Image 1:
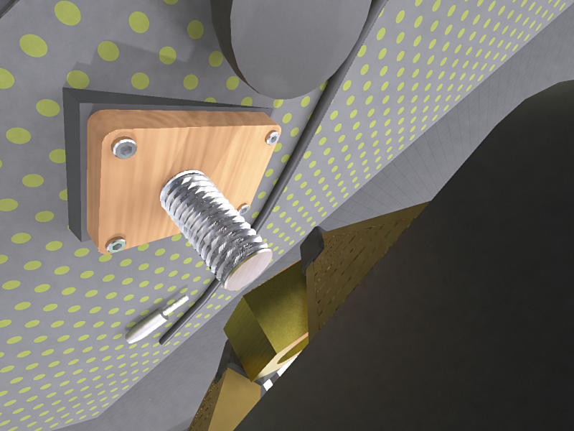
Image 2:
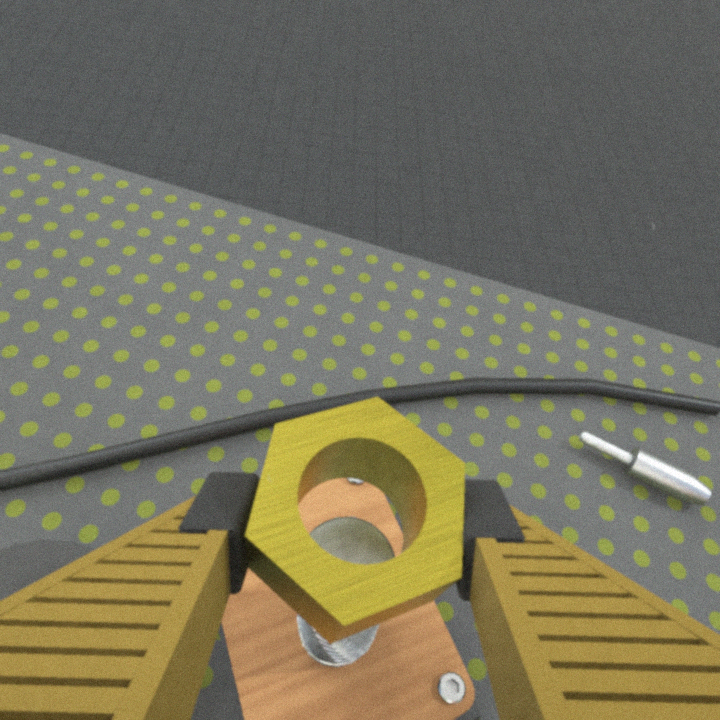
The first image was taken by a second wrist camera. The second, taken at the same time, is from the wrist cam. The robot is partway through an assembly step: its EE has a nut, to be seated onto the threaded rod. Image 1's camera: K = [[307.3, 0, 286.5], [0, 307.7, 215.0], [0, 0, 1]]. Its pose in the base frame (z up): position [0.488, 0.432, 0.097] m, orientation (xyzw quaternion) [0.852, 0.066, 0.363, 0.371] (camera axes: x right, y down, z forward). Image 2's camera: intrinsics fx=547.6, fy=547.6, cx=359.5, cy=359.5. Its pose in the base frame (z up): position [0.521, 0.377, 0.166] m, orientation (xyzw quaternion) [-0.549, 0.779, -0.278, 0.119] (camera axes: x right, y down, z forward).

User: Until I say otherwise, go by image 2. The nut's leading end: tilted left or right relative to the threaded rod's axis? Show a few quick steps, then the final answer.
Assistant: Leading end at [347, 531]
10 mm back along its center line: [356, 512]
If it were straight, that would be at [351, 506]
The difference has a component of 5.4 px right
At about 6.05 px/mm, that's 5.4 / 6.05 = 0.9 mm
Its tail end leans asin(0.9 / 10) = 5° that way, so its leading end points left
Final answer: left
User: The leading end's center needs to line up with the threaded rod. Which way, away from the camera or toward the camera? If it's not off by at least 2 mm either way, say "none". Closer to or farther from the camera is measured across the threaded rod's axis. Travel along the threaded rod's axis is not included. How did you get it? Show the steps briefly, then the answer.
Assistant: Image 2: leading end at [347, 531], threaded rod at [347, 562]
Image 1: leading end at [275, 294], threaded rod at [250, 271]
Let g be the gap along the axis, d the offset away from image 2's camera, and s the offset to the right in image 2
s ≈ -0.8 mm
In image 2 it looks 5.2 mm out along the axis: 0.35 g + 0.94 d + 0.01 s = 5.2
In image 1 it looks 10.6 mm out along the axis: 0.94 g + 0.31 d + 0.12 s = 10.6
Solving: g = 10.9 mm, d = 1.5 mm
Final answer: none
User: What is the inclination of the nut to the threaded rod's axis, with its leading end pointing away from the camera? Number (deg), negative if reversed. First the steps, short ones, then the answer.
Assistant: If it were straight, the nut would be seen about 23° from end-on
It's seen about 19° from end-on
Its tail end leans 23 - 19 = 4° toward the camera, so its leading end points away from the camera
Final answer: 4
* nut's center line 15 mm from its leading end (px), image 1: [302, 336]
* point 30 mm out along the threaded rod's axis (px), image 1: [313, 347]
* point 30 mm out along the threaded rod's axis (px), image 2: [359, 490]
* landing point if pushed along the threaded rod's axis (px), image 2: [344, 553]
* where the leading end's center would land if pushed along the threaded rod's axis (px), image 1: [254, 269]
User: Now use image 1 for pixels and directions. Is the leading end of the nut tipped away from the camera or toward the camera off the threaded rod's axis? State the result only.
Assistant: away
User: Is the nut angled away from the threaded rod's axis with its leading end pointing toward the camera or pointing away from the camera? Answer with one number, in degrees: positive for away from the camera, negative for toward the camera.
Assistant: 2
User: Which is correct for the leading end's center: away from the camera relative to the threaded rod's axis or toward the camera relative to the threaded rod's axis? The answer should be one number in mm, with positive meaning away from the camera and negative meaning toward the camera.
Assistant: 1.2
